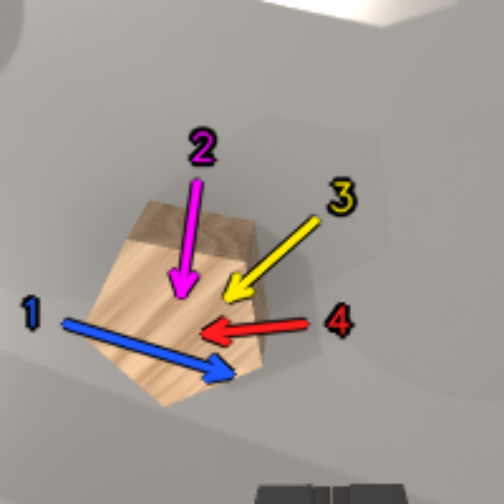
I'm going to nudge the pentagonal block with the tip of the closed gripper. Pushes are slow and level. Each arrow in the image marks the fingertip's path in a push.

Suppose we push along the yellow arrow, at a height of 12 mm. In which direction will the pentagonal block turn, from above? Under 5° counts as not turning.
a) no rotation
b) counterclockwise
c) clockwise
c
